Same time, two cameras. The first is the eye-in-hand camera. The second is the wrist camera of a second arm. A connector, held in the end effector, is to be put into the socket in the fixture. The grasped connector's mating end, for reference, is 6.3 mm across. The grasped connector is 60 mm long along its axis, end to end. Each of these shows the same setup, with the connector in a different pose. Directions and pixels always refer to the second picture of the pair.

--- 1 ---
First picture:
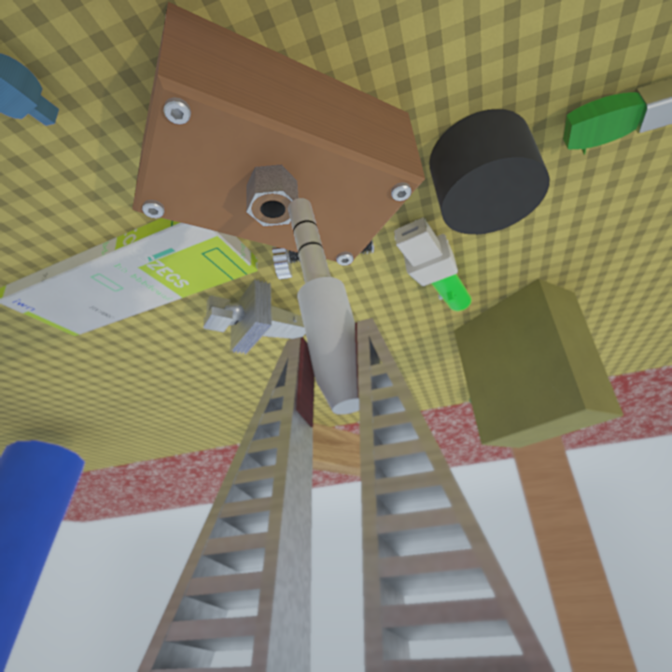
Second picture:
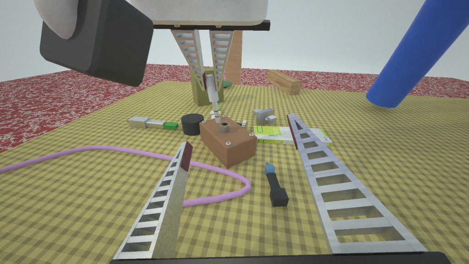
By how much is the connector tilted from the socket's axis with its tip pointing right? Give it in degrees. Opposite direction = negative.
8

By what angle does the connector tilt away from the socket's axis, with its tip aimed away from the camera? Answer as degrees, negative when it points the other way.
-1
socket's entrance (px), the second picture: (224, 124)

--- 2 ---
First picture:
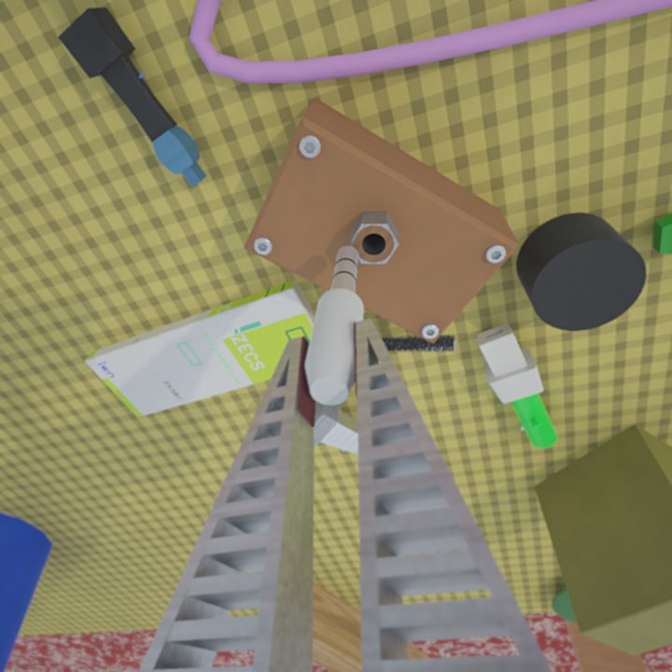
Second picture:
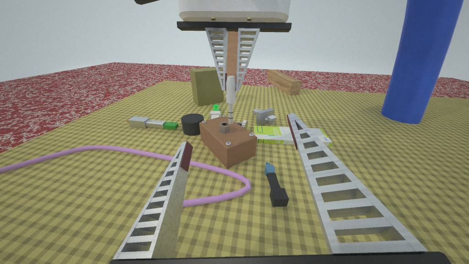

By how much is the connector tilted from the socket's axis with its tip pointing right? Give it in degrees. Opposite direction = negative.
0

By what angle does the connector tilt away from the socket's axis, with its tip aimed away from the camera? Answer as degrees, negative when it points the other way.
0
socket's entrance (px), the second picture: (224, 124)

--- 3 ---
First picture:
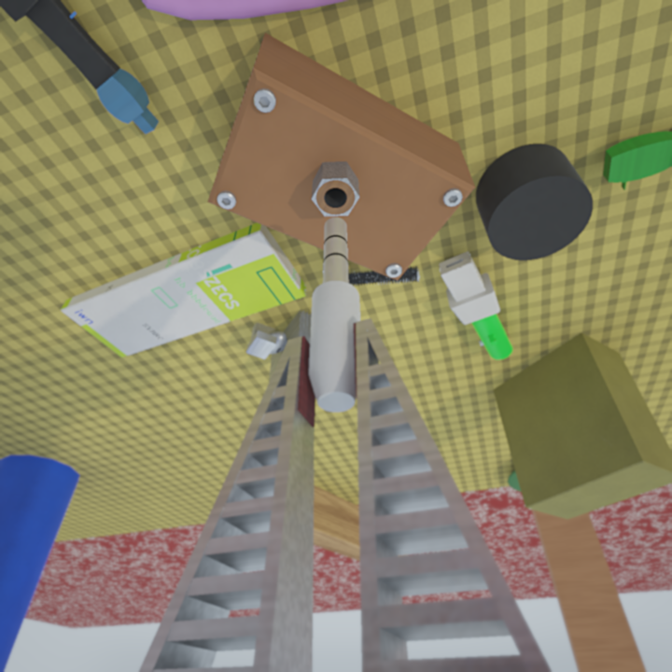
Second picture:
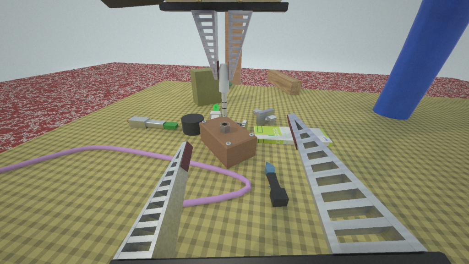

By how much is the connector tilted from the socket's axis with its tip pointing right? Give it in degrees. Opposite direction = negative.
0

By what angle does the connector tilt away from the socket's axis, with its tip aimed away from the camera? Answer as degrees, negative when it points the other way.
0
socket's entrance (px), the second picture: (224, 124)

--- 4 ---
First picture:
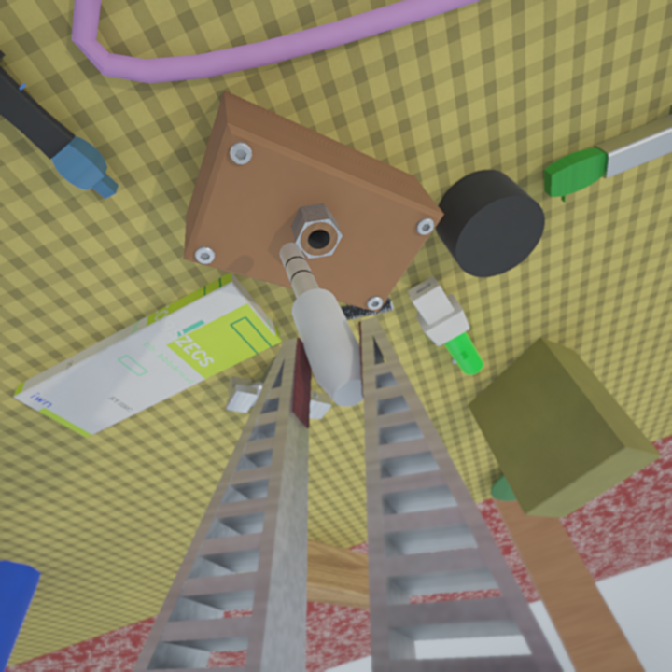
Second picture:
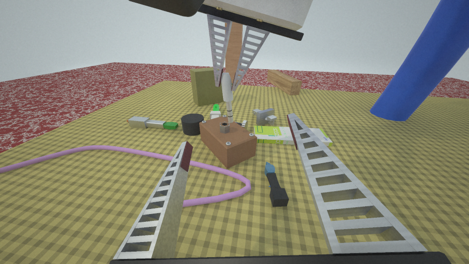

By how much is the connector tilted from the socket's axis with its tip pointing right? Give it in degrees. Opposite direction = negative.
6

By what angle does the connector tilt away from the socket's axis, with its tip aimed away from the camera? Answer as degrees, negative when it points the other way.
1
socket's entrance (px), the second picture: (224, 124)

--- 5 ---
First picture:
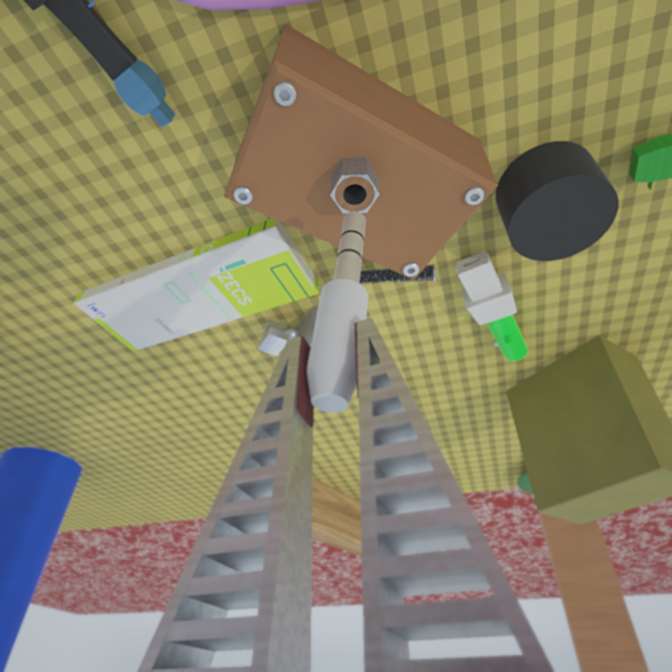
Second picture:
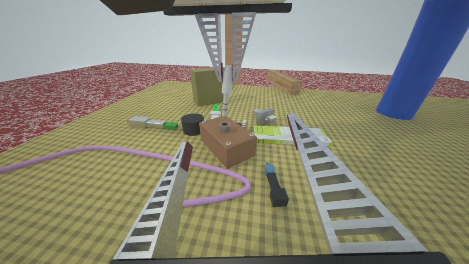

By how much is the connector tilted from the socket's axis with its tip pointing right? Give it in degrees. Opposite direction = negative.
-5

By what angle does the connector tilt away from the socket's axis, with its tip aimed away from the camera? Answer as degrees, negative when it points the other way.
1
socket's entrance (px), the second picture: (224, 124)

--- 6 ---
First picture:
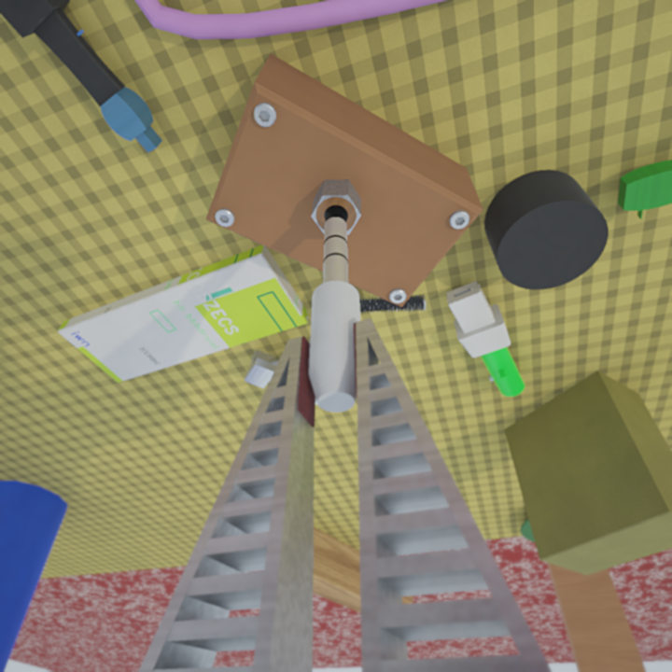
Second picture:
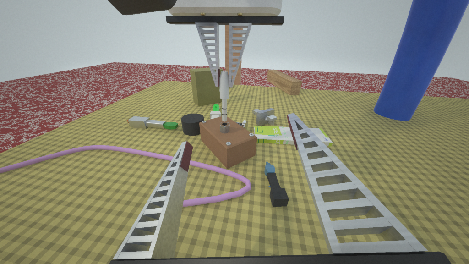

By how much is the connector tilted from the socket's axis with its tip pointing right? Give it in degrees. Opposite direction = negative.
-1

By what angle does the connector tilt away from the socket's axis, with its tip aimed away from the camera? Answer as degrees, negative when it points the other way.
-5
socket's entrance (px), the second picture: (224, 124)
